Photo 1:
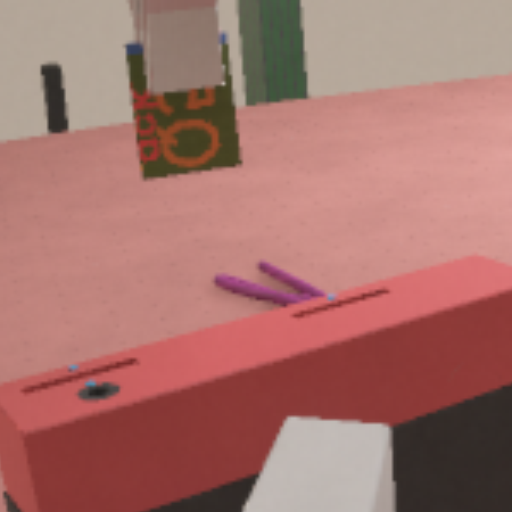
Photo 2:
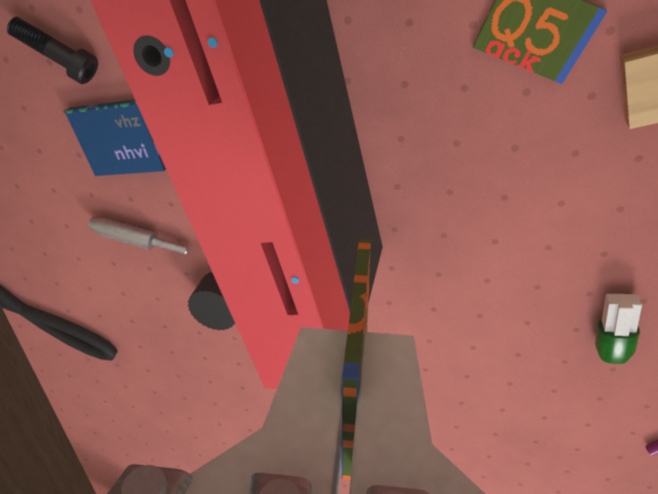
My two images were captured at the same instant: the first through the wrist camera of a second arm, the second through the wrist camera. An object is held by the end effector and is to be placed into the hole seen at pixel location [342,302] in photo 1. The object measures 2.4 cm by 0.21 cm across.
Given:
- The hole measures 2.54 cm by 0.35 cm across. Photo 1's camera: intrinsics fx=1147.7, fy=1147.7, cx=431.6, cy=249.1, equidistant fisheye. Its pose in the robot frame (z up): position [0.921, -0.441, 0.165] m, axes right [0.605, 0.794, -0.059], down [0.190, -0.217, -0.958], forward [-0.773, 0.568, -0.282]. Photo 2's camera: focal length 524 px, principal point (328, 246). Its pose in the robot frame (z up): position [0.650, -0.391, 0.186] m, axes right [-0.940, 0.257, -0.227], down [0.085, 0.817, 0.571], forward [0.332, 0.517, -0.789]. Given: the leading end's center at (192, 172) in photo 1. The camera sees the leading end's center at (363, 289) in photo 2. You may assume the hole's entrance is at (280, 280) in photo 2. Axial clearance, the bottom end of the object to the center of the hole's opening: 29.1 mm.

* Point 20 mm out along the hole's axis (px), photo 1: (334, 217)
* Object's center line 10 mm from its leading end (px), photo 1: (186, 130)
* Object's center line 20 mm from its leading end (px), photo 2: (355, 369)
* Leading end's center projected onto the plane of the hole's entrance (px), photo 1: (205, 289)

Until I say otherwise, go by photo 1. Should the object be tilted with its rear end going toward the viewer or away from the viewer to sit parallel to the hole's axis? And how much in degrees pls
6° toward

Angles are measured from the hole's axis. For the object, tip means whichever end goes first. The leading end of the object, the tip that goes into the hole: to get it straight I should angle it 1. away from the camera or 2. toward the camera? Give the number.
1

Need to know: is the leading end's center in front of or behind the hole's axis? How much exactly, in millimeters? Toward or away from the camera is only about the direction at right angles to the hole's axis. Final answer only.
21.0 mm behind

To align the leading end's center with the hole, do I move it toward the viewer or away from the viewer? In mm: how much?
21.0 mm toward
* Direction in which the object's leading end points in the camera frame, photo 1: [0.10, 0.98, 0.18]
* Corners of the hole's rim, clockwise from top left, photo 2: (260, 242), (272, 241), (298, 314), (287, 315)
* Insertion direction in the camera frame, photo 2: [0.23, -0.57, 0.79]

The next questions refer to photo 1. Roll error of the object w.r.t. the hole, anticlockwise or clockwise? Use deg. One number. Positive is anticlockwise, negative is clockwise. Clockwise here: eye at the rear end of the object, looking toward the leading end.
-14

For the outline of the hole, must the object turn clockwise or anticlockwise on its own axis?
Anticlockwise

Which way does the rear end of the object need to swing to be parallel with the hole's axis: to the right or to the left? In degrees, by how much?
1° right
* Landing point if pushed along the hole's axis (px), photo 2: (384, 211)

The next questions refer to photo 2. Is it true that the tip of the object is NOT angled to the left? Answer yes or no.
no

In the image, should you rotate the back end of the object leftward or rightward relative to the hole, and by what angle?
Leftward, 6°
